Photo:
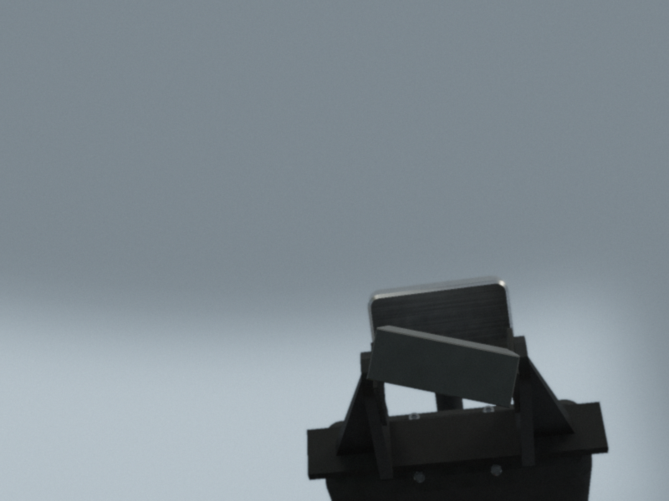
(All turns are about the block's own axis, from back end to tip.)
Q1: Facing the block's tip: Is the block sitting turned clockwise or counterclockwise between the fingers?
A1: clockwise
